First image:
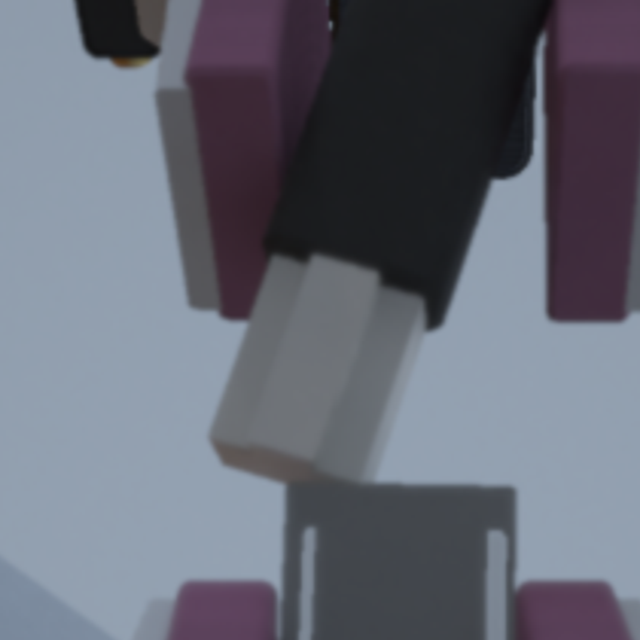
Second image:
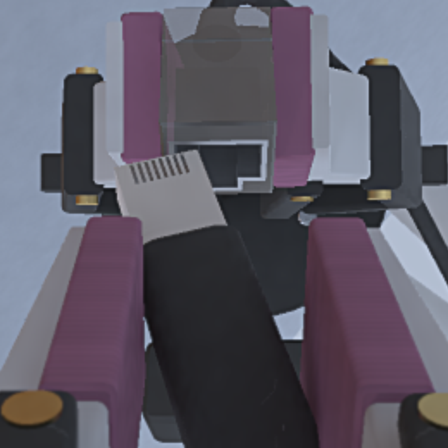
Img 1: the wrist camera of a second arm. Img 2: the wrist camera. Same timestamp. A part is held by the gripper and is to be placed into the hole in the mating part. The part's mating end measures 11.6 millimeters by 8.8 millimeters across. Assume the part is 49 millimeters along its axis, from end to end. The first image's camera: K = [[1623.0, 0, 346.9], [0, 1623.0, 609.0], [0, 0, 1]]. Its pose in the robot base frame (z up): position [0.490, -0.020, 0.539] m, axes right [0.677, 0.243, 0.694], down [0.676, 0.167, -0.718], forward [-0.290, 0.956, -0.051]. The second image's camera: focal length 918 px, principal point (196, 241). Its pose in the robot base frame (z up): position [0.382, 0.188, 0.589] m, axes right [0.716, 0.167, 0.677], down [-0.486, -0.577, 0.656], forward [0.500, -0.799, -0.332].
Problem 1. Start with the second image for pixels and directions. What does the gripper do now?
Tilt the part's back end 16° to the left, pivoting on its tip. Shift the part 8.6 mm to the right. Then push it straight in.
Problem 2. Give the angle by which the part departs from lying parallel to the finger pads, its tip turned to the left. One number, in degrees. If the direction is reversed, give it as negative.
+17
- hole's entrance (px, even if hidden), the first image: (403, 507)
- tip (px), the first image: (287, 475)
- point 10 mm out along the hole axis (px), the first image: (406, 375)
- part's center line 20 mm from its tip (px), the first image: (372, 231)
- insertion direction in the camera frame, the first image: [-0.03, 0.99, -0.16]
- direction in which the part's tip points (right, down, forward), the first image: [-0.32, 0.93, -0.16]
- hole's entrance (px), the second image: (218, 161)
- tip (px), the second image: (156, 173)
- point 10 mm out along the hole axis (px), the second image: (218, 218)
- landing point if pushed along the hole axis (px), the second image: (156, 160)
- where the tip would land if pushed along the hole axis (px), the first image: (286, 506)
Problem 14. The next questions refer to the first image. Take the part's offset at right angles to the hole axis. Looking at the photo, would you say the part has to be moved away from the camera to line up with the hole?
No
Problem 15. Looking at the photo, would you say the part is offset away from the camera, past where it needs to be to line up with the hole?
Yes
